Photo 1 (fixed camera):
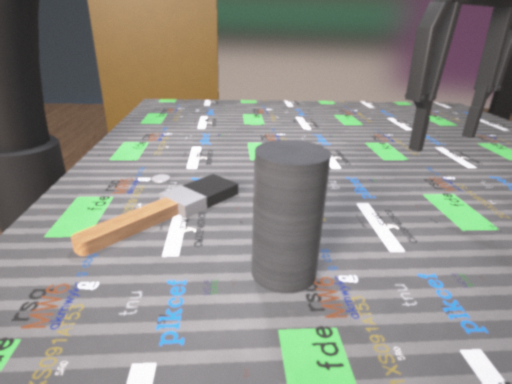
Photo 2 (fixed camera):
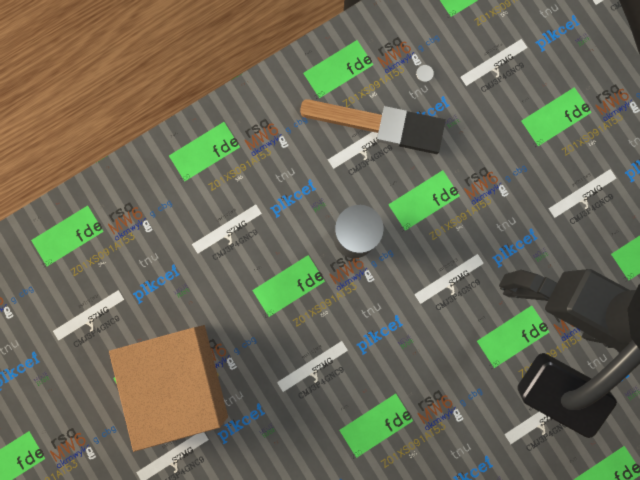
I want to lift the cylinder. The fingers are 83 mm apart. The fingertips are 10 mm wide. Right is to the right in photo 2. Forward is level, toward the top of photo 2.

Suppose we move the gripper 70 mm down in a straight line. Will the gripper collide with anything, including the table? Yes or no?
Yes
